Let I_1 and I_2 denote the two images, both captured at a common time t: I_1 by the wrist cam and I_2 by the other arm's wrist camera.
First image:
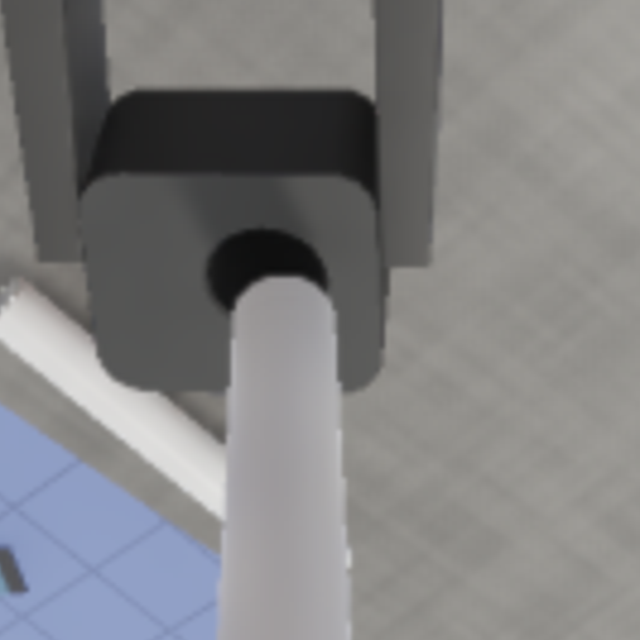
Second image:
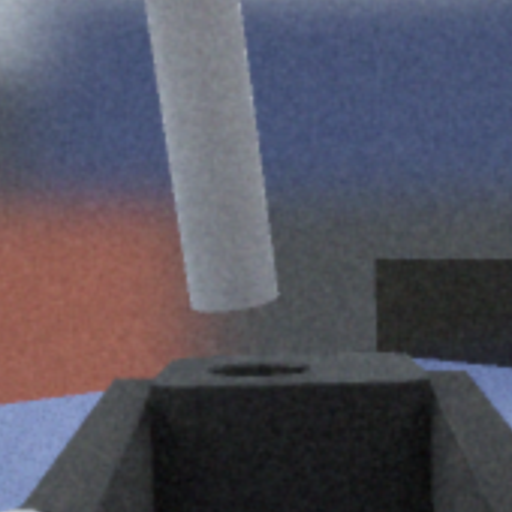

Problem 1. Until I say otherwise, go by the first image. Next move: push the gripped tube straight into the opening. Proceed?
No. Swing the gripped tube's back end 4 deg left and 11 deg farther from the camera, pivoting on its leading end. Shift the gripped tube 3 mm left and 1 mm farther from the camera. Then push it straight in.
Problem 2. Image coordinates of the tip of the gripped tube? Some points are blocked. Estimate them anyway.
(283, 321)
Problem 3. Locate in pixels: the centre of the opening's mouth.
(265, 280)
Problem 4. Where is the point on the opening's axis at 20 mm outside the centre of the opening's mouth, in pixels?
(247, 385)
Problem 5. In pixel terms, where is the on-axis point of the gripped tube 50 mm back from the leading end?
(283, 563)
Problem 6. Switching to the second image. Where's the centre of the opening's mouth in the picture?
(259, 369)
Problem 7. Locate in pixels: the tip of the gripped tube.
(234, 300)
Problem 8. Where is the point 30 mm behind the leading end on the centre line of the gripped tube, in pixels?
(201, 65)
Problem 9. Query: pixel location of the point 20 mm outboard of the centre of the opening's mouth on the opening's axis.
(256, 216)
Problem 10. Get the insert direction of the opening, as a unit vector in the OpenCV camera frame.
[0.02, 1.00, 0.06]
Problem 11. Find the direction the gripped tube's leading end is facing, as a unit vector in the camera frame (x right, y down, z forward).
[0.12, 0.97, 0.23]
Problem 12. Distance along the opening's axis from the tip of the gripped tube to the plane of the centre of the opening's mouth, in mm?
9 mm
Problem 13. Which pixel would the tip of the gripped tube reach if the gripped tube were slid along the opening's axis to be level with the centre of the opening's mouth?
(236, 370)
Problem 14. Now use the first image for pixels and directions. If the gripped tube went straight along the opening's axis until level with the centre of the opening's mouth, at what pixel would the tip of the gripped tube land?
(291, 274)
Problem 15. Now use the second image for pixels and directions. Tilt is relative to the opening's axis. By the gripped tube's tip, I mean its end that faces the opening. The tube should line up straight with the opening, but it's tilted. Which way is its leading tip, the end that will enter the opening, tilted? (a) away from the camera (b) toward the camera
a
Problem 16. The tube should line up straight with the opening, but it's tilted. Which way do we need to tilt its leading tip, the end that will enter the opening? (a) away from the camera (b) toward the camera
b
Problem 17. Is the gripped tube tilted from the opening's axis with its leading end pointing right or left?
right
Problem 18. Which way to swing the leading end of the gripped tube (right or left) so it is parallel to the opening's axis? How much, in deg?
left, 6 deg
